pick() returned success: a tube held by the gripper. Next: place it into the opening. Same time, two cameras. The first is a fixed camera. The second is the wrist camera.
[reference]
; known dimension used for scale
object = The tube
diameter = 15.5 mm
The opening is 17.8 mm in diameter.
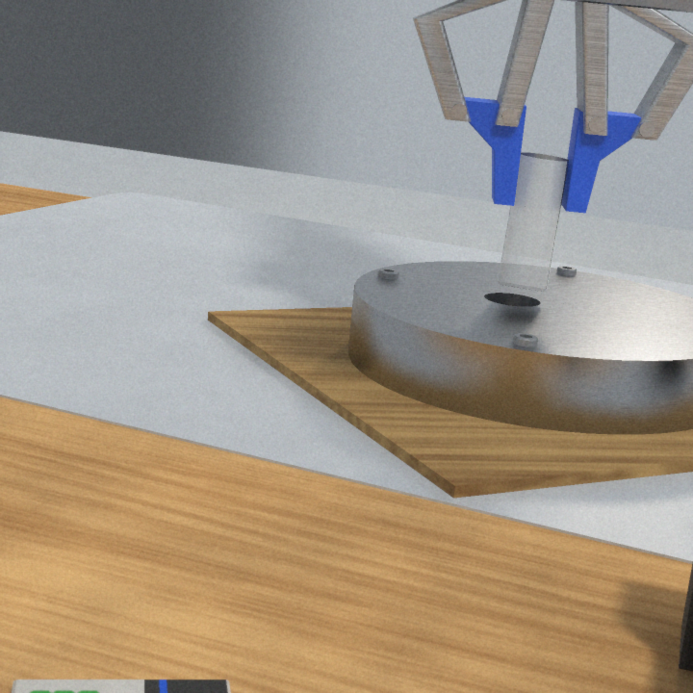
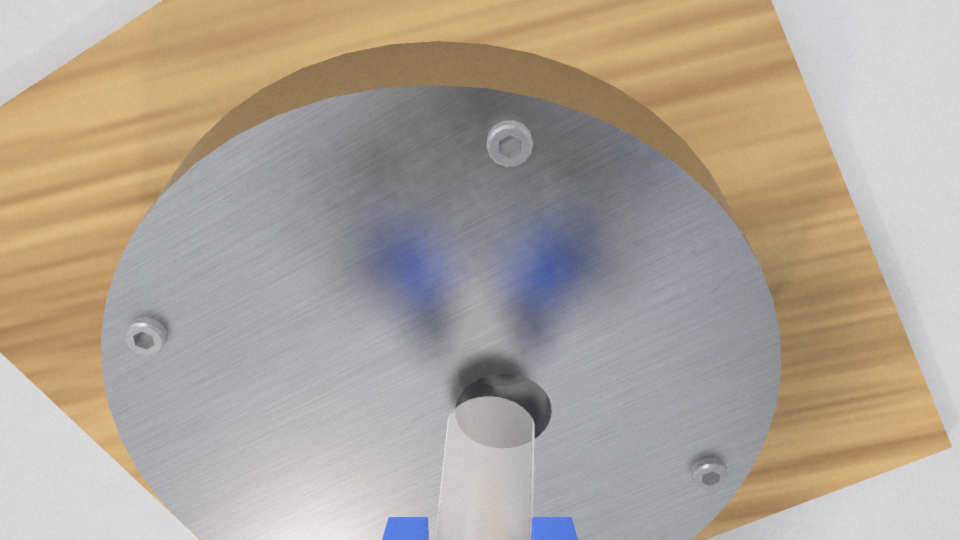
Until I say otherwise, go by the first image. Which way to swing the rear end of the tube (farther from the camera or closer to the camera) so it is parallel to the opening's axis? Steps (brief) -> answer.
If it were straight, the tube would be seen about 78° from end-on
It's seen about 90° from end-on
Its rear end leans 90 - 78 = 12° farther from the camera, so its tip points closer to the camera
Answer: closer

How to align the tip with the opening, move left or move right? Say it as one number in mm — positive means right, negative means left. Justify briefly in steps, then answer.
Tip at (521, 288), opening at (512, 299)
Gap along the axis ≈ 4.3 mm
Pushed straight in, it lands at (519, 301)
Its miss has a component of 7.8 px right
Scale that way ≈ 3.21 px/mm
Offset = 7.8 / 3.21 = 2.4 mm
Answer: -2.4

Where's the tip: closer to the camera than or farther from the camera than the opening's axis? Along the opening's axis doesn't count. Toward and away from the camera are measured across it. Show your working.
The first image: tip at (521, 288), opening at (512, 299)
The second image: tip at (491, 421), opening at (503, 412)
Let g be the gap along the axis, d the offset away from the first image's camera, and s the offset to the right in the first image
s ≈ 2.4 mm
In the first image it looks 3.9 mm out along the axis: 0.98 g + 0.22 d = 3.9
In the second image it looks 1.6 mm out along the axis: 0.65 g + 0.75 d - 0.11 s = 1.6
Solving: g = 4.2 mm, d = -1.2 mm
Answer: closer

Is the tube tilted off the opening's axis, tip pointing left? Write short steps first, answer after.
Tip at (521, 288)
30 mm back along its center line: (538, 193)
If it were straight, that would be at (534, 193)
The difference has a component of 3.9 px right
At about 3.26 px/mm, that's 3.9 / 3.26 = 1.2 mm
Its rear end leans asin(1.2 / 30) = 2° that way, so its tip points left
Answer: yes

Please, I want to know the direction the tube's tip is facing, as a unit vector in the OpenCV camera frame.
[-0.16, 0.98, 0.07]

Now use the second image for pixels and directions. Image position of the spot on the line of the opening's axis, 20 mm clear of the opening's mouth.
(506, 491)

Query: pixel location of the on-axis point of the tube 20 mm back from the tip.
(484, 520)

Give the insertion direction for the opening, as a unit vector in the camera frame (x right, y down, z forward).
[0.00, -0.52, 0.85]

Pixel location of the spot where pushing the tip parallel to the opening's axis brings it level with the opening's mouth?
(490, 406)

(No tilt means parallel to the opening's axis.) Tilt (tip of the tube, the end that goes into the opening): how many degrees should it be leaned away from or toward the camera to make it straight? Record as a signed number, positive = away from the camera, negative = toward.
11°

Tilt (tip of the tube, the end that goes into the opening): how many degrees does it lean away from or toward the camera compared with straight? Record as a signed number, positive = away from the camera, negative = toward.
-11°
